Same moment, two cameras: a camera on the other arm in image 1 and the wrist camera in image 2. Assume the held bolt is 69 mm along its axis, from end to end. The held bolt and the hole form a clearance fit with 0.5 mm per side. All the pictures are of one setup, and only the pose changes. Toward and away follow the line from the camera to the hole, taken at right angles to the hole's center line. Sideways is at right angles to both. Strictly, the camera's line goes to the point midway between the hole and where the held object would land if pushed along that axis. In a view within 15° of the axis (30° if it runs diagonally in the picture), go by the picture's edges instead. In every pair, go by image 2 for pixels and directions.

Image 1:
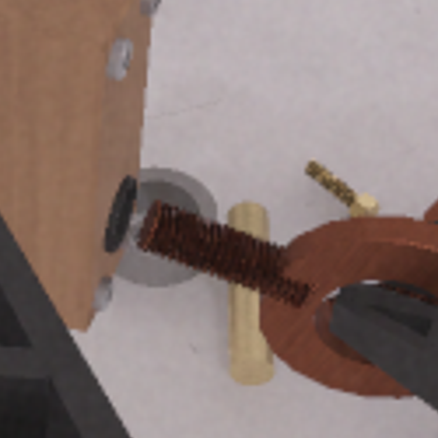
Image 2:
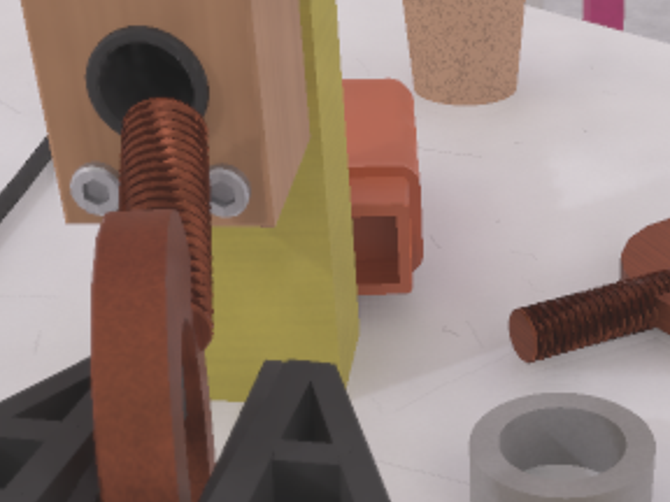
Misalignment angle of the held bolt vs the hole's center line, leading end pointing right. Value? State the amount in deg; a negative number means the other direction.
-10.0

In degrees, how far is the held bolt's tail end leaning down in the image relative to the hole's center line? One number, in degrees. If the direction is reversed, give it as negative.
18.5

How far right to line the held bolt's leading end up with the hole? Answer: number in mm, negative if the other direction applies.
-2.6

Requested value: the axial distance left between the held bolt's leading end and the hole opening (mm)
3.5

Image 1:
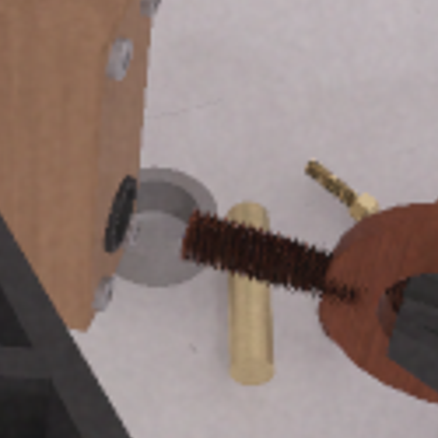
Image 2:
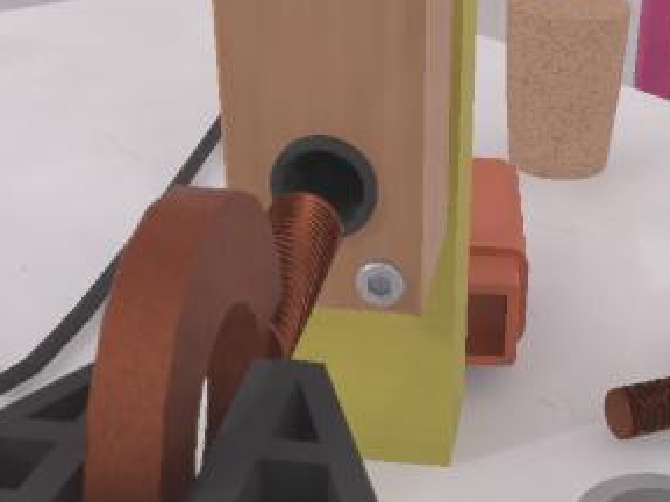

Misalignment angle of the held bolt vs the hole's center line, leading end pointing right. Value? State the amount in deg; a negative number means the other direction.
0.0

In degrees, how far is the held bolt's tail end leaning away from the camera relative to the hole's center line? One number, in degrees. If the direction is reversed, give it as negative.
0.0

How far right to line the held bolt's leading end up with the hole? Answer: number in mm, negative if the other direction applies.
0.0

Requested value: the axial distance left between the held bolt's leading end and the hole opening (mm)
11.6

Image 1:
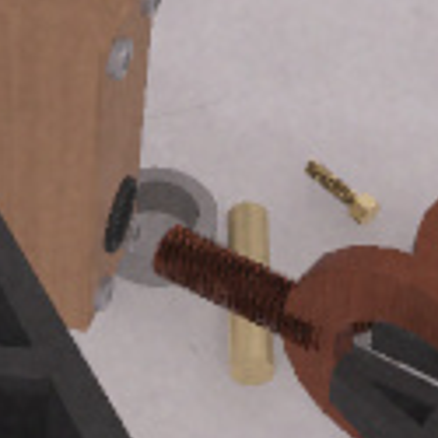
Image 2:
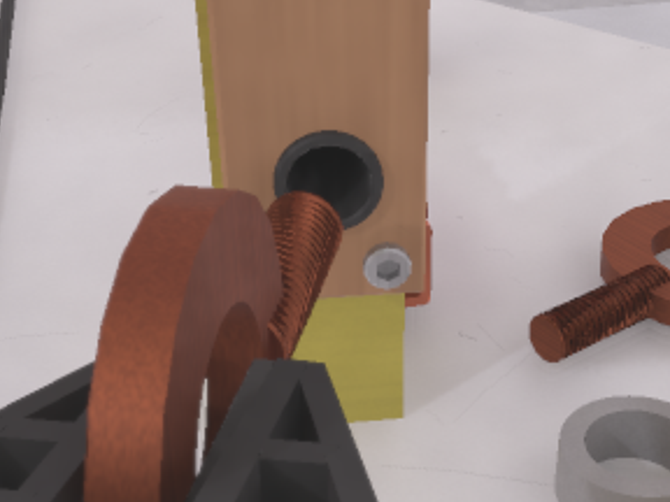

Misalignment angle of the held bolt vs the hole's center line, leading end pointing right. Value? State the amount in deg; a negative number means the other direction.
15.5

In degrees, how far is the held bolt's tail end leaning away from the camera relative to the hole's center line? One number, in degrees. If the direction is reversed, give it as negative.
-7.8

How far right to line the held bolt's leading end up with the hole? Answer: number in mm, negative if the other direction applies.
4.1

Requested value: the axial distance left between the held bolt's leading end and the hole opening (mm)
9.2
